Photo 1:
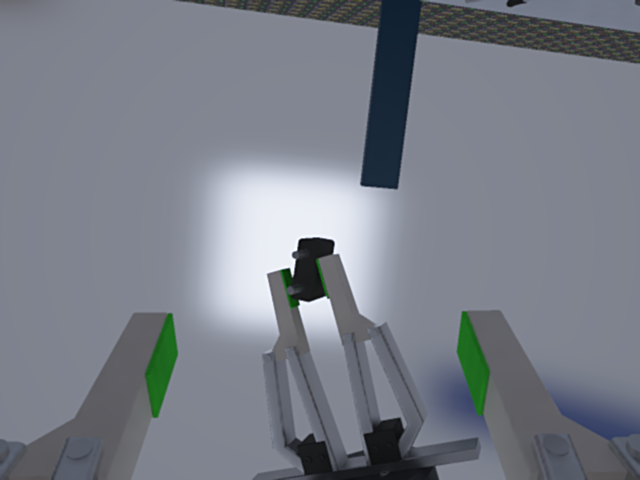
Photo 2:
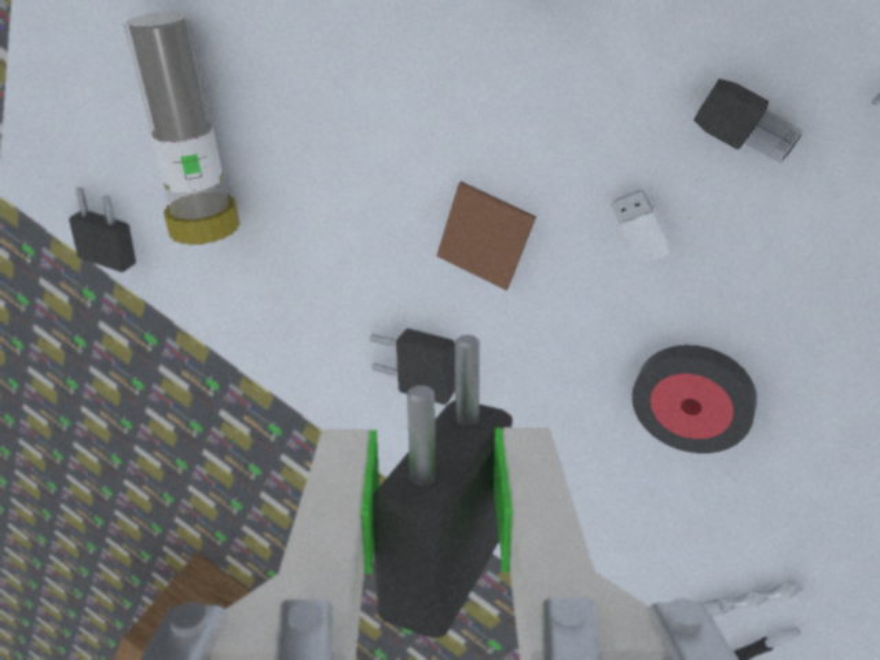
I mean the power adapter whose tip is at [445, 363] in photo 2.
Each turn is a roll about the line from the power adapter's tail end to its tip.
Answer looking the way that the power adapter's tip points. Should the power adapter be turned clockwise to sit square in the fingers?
yes

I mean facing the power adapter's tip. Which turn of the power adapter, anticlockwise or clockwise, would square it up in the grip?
anticlockwise

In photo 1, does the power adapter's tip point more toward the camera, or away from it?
toward
